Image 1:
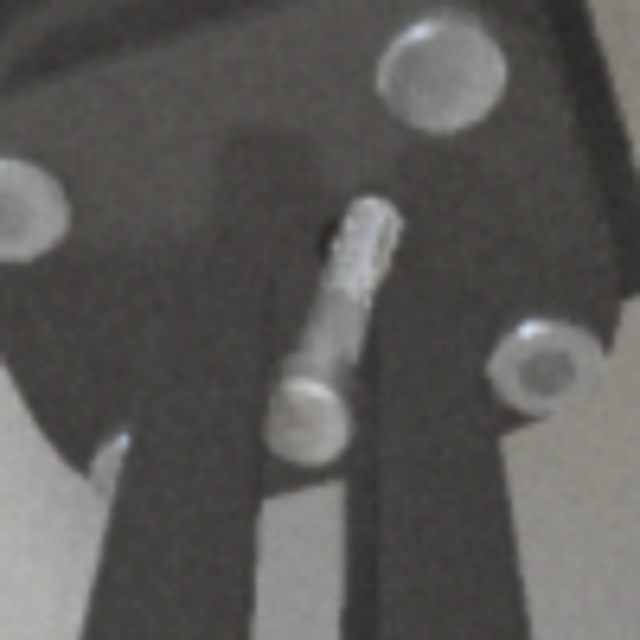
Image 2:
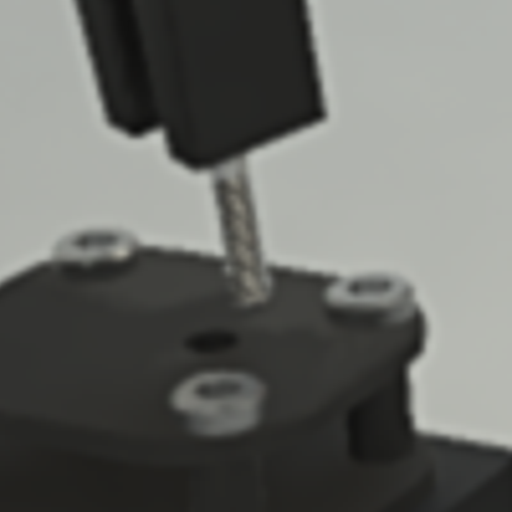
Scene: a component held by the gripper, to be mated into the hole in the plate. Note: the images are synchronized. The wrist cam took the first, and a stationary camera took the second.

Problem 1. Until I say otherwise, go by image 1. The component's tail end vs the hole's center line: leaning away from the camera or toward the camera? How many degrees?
toward, 2°
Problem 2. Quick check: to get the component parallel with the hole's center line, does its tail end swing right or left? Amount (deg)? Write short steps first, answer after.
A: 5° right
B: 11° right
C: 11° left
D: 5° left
Leading end at (373, 221)
10 mm back along its center line: (337, 324)
If it were straight, that would be at (377, 332)
The difference has a component of 39.7 px left
At about 20.58 px/mm, that's 39.7 / 20.58 = 1.9 mm
Its tail end leans asin(1.9 / 10) = 11° that way, so its leading end points right
Final answer: B
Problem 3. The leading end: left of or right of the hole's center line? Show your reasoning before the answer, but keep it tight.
Leading end at (373, 221), hole at (352, 244)
Gap along the axis ≈ 2.6 mm
Pushed straight in, it lands at (372, 195)
Its miss has a component of 21.6 px right
Scale that way ≈ 18.37 px/mm
Offset = 21.6 / 18.37 = 1.2 mm
Final answer: right
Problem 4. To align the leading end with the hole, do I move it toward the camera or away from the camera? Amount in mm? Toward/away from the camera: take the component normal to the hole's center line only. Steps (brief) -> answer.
Image 1: leading end at (373, 221), hole at (352, 244)
Image 2: leading end at (252, 300), hole at (211, 341)
Let g be the gap along the axis, d the offset away from image 1's camera, and s the offset to the right in image 1
s ≈ 1.2 mm
In image 1 it looks -1.2 mm out along the axis: 0.55 g + 0.84 d - 0.01 s = -1.2
In image 2 it looks 2.7 mm out along the axis: 0.92 g - 0.23 d - 0.31 s = 2.7
Solving: g = 2.6 mm, d = -3.1 mm
Final answer: away, 3.1 mm
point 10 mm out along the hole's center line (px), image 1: (354, 353)
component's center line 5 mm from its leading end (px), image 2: (240, 233)
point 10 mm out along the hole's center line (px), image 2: (199, 214)
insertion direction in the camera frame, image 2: [0.04, 0.94, 0.33]
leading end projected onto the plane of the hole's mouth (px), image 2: (255, 332)
